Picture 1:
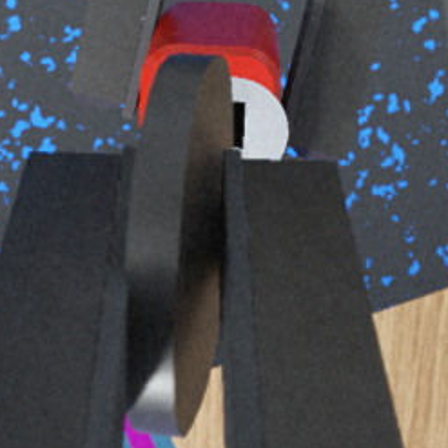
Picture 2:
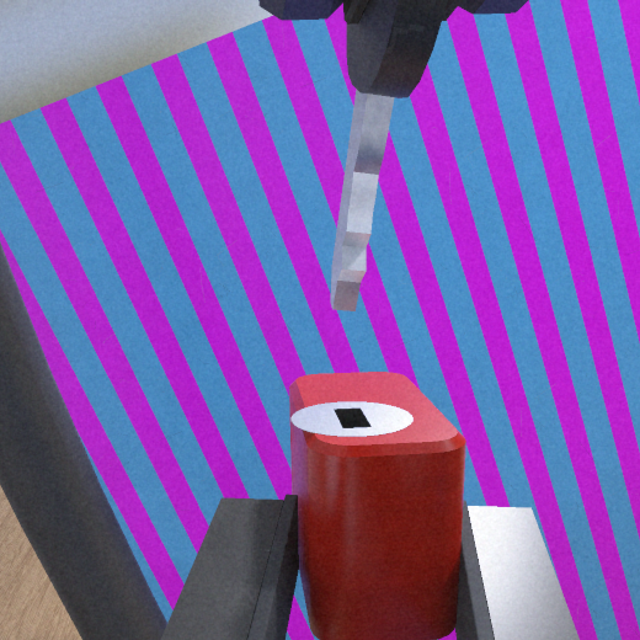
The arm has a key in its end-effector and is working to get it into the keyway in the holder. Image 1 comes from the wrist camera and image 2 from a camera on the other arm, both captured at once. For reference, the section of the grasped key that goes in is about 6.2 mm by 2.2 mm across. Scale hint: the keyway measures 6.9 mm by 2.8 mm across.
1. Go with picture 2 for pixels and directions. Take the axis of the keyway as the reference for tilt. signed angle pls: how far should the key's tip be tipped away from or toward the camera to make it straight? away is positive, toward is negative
-12.4°
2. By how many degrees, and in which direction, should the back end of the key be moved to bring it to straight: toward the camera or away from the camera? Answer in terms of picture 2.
12.4°, away from the camera
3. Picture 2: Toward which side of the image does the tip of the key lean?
Left
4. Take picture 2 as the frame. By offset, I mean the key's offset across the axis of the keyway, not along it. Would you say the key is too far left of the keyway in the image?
Yes
